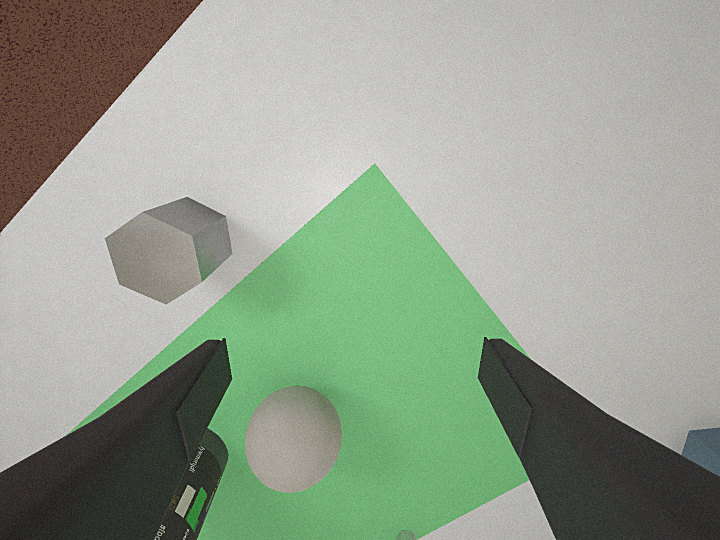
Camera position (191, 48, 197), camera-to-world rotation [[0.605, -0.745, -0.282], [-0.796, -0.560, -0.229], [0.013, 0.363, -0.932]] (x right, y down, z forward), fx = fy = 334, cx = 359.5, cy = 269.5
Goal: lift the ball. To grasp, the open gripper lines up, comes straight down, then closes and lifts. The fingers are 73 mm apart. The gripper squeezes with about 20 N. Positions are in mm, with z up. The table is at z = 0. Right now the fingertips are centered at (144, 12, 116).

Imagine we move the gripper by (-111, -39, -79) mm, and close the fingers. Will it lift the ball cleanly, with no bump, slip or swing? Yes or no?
Yes
